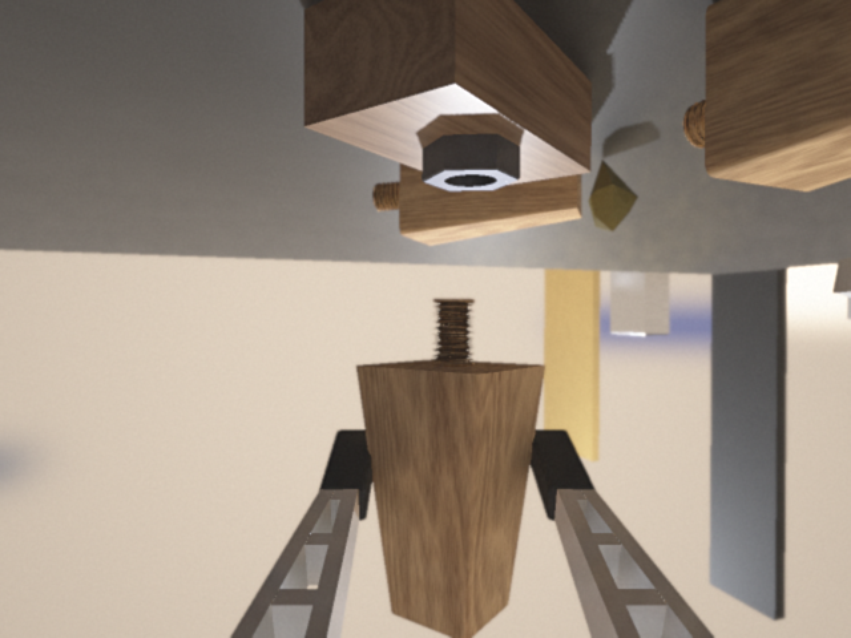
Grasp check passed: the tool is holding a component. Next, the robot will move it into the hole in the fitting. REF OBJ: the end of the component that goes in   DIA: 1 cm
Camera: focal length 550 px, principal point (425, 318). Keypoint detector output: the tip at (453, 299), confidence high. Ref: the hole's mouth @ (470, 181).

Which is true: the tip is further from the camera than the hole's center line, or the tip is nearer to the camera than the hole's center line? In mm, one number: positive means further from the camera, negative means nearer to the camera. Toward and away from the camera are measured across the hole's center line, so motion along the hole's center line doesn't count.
+5.9
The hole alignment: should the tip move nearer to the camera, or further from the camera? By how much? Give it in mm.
5.9 mm nearer
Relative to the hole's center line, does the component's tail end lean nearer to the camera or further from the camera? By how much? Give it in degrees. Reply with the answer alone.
1° nearer
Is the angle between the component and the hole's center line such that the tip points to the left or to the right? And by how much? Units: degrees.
0°
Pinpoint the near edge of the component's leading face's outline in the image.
(453, 298)
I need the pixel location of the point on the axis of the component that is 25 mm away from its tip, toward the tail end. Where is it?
(452, 410)
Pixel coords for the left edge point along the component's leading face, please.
(432, 298)
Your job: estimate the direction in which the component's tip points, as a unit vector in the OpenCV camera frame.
[0.01, -1.00, 0.01]
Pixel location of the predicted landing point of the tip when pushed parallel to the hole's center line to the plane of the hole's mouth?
(454, 187)
